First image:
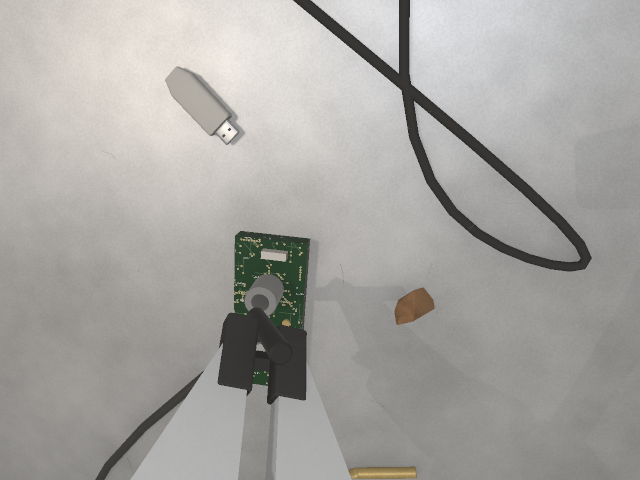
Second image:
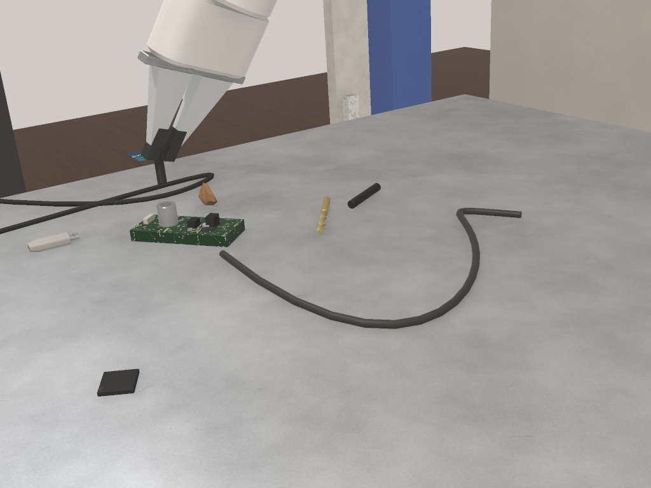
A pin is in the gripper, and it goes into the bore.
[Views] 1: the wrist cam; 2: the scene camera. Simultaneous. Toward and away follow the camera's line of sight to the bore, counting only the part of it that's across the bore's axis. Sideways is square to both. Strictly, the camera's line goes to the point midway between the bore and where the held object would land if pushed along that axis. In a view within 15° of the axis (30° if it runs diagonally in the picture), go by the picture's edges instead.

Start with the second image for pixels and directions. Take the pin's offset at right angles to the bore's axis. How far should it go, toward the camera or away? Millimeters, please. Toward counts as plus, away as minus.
+2.6 mm

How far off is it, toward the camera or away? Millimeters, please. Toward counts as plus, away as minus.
-2.6 mm
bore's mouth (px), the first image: x=260, y=302
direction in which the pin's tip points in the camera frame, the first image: [-0.30, -0.07, 0.95]

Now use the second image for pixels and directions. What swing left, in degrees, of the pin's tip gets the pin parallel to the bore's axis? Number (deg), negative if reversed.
0.9

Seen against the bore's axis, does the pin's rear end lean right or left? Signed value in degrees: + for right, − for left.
-0.9

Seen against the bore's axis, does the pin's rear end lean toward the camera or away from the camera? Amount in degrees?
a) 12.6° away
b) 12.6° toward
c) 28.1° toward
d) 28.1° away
d

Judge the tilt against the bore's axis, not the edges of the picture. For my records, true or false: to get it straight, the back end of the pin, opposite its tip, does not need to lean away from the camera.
True
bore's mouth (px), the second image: x=166, y=204
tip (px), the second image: x=162, y=184
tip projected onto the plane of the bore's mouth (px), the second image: x=165, y=203
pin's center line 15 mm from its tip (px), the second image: x=159, y=164
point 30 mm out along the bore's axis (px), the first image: x=237, y=340
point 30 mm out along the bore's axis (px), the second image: x=160, y=164
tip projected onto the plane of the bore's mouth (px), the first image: x=265, y=299
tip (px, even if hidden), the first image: x=255, y=315

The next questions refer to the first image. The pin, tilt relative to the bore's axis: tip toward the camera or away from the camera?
away
